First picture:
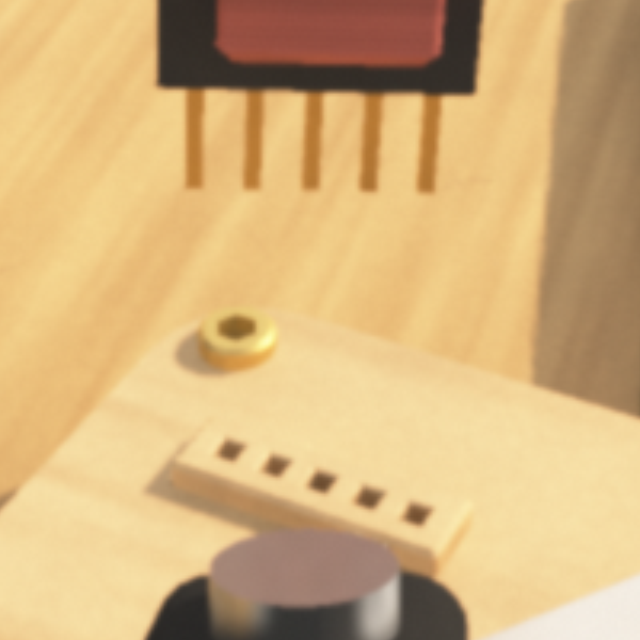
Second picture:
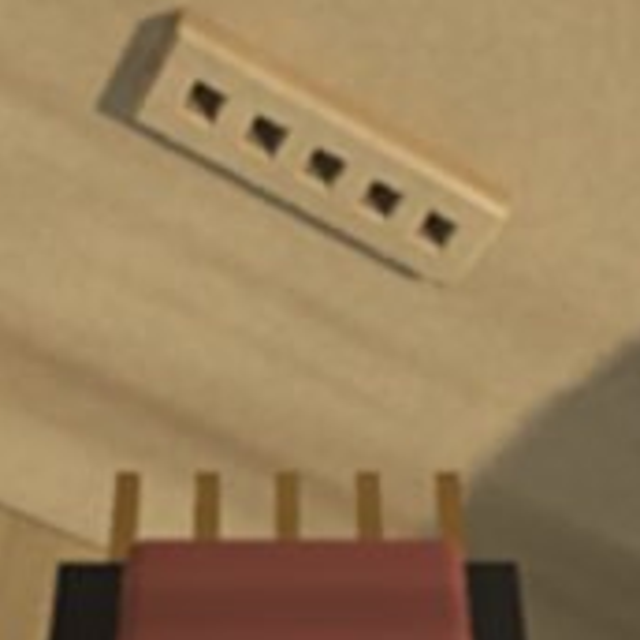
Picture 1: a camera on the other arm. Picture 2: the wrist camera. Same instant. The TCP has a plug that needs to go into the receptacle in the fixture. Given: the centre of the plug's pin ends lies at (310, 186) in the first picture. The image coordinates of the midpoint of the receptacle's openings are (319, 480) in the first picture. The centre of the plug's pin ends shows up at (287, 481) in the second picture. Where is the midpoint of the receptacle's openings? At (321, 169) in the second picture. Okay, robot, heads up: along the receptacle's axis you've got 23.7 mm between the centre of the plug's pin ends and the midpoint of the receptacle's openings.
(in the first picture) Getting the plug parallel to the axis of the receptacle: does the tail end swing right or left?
left
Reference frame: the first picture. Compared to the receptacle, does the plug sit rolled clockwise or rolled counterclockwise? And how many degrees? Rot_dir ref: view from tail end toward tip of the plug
counterclockwise, 30 degrees
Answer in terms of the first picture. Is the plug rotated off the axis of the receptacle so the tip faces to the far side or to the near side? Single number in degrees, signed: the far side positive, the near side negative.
-4
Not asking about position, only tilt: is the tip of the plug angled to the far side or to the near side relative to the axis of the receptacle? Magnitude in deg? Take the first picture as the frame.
near side, 4 degrees
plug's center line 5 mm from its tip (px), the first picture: (313, 114)
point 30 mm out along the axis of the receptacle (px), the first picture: (312, 99)
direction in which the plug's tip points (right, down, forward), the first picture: [-0.07, 0.86, 0.50]
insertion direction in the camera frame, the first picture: [-0.01, 0.83, 0.56]
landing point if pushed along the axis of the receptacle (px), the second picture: (317, 166)
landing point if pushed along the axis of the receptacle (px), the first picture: (316, 479)
